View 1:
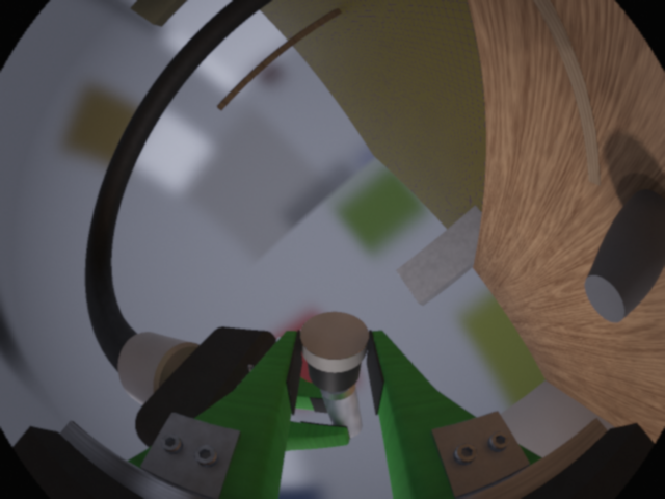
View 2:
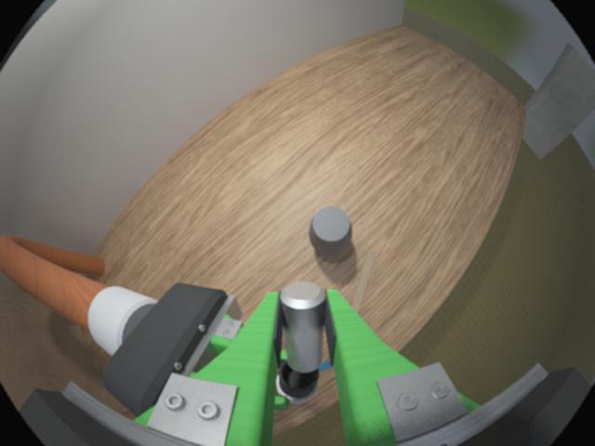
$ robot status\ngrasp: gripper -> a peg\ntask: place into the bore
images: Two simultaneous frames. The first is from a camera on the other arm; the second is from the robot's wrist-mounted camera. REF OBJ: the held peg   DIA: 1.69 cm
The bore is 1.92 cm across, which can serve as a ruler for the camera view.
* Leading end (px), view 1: (337, 384)
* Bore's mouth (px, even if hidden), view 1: (334, 371)
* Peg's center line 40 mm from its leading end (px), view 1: (347, 424)
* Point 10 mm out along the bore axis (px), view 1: (334, 383)
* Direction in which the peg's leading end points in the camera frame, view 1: [-0.16, -0.94, -0.29]
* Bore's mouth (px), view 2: (299, 372)
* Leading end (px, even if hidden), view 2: (304, 361)
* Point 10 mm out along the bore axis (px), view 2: (300, 365)
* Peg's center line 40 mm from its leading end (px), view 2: (302, 298)
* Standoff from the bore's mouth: 13 mm
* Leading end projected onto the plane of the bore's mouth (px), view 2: (302, 370)
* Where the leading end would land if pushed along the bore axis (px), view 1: (337, 368)

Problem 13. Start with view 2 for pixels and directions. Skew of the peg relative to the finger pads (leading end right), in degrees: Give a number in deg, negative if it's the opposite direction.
0

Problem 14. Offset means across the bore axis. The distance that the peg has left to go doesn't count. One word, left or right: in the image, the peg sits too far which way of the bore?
right

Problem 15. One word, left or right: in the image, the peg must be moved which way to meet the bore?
left

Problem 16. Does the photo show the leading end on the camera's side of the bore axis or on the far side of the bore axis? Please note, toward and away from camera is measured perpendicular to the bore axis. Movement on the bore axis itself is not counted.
Far side

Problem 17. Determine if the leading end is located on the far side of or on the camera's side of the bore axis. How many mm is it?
Far side, 2 mm

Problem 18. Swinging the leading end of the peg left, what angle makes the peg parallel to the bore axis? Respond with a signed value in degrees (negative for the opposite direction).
7

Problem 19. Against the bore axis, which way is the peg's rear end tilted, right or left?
Left

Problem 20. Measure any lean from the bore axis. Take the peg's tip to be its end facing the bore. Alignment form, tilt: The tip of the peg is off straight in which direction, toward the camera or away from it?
The tip is off straight by 9° toward the camera.

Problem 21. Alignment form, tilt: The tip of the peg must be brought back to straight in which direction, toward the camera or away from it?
The tip must be brought back 9° away from the camera.
